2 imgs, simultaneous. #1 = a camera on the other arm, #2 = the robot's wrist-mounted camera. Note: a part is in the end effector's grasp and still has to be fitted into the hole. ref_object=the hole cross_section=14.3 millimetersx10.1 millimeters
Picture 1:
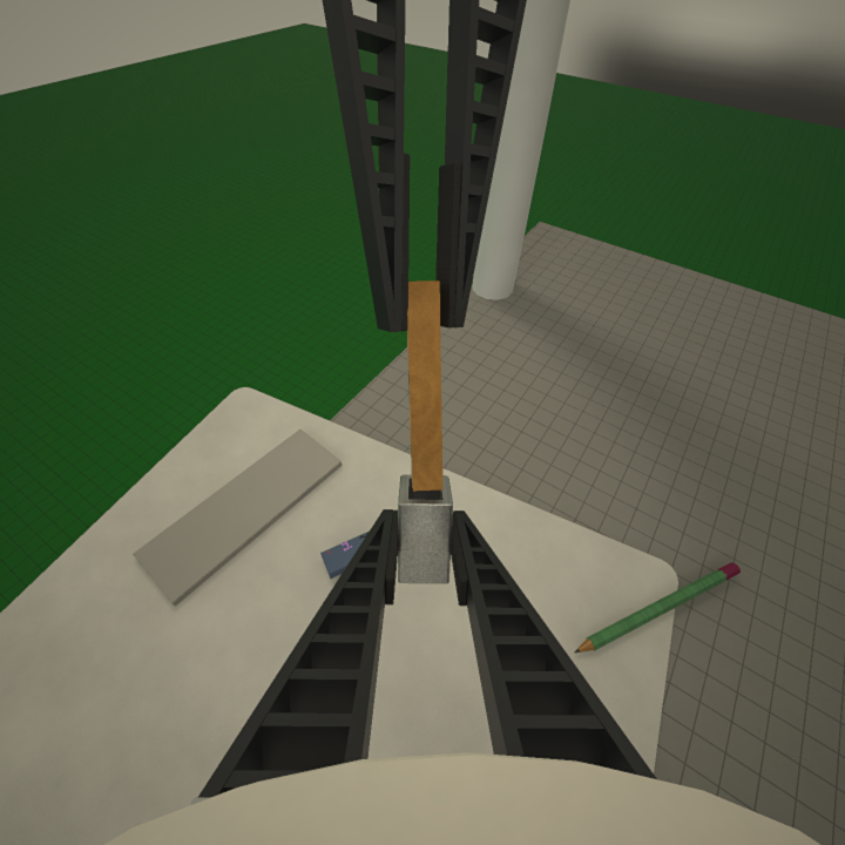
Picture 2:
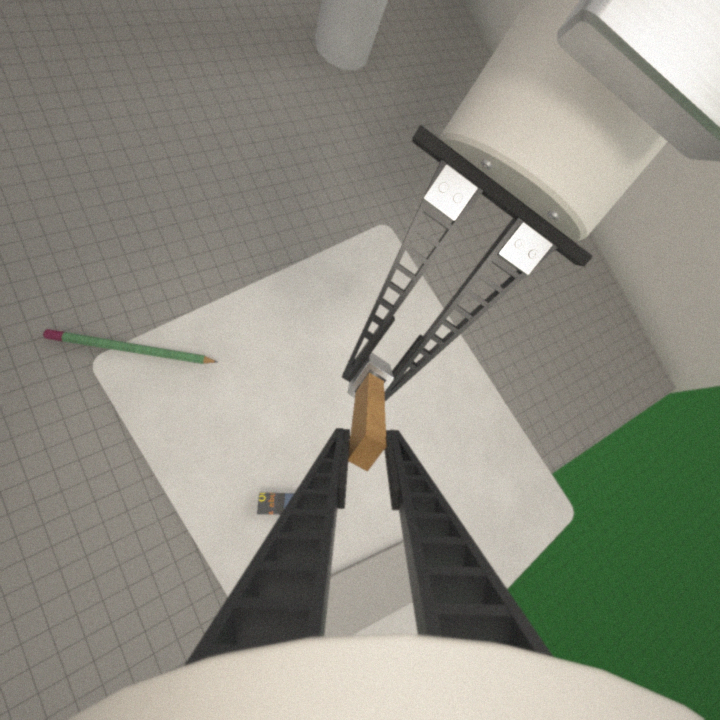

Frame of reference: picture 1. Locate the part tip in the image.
x=426, y=482
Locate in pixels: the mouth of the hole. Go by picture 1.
x=425, y=488
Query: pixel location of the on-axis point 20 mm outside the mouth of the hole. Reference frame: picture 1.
x=426, y=426
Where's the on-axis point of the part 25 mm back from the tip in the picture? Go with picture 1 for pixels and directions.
x=424, y=401
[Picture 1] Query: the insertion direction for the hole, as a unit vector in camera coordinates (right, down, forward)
[-0.02, 0.95, 0.32]
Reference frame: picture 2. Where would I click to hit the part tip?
x=369, y=386
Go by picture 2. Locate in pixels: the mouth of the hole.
x=370, y=385
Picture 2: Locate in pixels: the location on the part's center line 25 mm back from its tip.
x=368, y=410
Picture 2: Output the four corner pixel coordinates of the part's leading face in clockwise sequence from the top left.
x=369, y=372, x=383, y=381, x=370, y=400, x=355, y=392
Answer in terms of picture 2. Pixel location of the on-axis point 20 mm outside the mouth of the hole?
x=370, y=399
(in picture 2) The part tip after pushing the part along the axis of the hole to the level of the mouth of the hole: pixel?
x=369, y=385
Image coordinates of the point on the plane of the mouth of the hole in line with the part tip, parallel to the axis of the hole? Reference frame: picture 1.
x=426, y=488
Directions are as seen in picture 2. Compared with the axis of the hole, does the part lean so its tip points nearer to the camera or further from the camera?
nearer
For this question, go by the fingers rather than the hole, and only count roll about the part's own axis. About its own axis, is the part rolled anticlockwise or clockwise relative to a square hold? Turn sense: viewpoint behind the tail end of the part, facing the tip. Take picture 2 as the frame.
clockwise
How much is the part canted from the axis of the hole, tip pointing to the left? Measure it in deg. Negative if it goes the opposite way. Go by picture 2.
-1.5
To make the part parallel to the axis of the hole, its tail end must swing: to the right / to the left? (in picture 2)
right
